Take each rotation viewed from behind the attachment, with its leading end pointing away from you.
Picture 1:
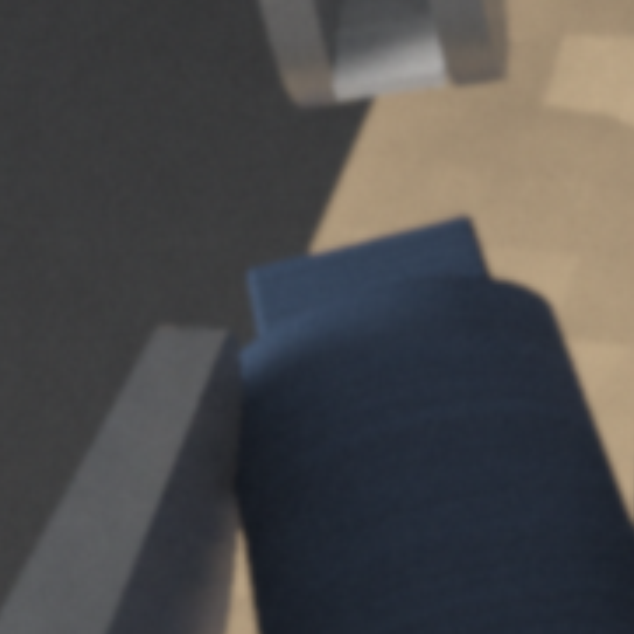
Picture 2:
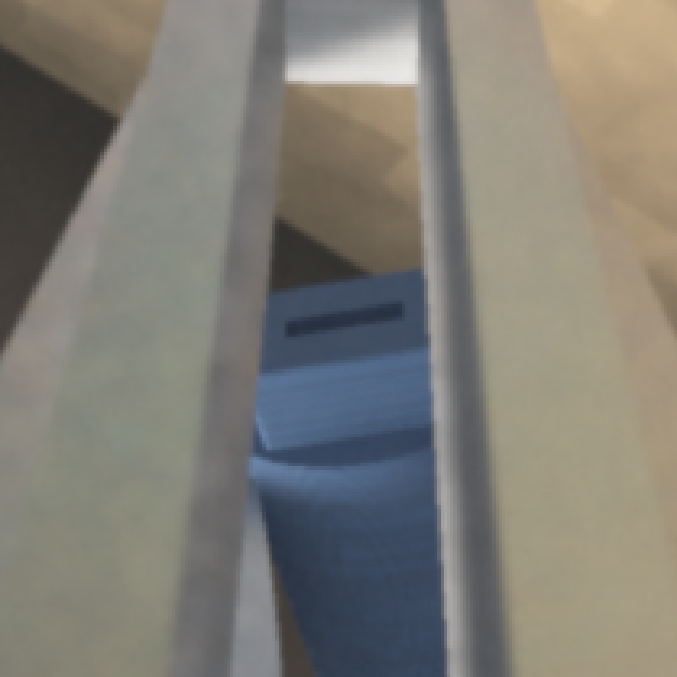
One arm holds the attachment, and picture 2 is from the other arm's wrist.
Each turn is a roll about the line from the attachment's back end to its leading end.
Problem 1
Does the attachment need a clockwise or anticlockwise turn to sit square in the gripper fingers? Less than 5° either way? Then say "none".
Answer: Clockwise

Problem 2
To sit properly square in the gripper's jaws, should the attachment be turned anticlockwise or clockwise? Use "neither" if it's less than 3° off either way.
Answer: Clockwise

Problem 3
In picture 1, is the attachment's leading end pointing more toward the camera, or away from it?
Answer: Away
